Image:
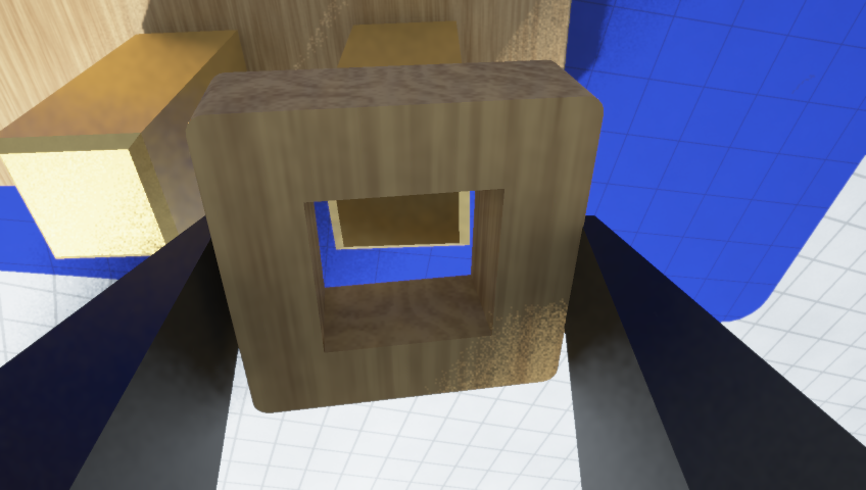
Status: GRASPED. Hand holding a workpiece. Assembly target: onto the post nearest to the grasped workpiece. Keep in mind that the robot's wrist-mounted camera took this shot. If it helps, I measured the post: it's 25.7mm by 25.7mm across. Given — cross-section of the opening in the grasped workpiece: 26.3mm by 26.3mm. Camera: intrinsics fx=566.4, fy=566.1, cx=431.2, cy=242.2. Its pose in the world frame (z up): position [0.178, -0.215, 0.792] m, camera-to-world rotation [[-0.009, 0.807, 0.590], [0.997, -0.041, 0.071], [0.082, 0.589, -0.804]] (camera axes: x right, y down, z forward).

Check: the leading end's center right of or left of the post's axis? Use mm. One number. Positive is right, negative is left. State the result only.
+0.2

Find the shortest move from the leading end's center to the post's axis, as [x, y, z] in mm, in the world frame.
[-0.2, -0.2, 0.0]

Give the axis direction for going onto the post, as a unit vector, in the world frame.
[0.00, 0.08, -1.00]

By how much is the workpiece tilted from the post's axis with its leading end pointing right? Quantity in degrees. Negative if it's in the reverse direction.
-8

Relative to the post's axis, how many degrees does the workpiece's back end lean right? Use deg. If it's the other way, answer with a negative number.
+8

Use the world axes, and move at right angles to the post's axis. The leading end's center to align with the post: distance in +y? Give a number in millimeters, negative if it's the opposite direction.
-0.2

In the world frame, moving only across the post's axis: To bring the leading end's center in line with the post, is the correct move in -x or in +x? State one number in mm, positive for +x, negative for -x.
-0.2

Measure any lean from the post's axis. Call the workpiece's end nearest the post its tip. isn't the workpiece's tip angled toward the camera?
no

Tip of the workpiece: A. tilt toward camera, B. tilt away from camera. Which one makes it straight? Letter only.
A

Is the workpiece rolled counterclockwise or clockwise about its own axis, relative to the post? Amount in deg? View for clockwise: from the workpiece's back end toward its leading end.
clockwise, 3 degrees

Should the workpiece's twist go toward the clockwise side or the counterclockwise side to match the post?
counterclockwise

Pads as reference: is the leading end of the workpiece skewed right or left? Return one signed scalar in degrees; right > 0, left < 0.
-9

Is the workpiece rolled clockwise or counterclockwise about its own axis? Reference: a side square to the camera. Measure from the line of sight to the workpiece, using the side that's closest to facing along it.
clockwise
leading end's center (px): (396, 218)
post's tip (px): (397, 195)
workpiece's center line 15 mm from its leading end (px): (407, 270)
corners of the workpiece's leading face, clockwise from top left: (206, 72), (562, 58), (528, 318), (264, 345)
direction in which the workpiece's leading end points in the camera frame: [-0.15, -0.55, 0.82]
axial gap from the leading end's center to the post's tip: 6.7 mm
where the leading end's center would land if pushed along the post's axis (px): (398, 196)
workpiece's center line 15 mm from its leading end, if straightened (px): (391, 275)
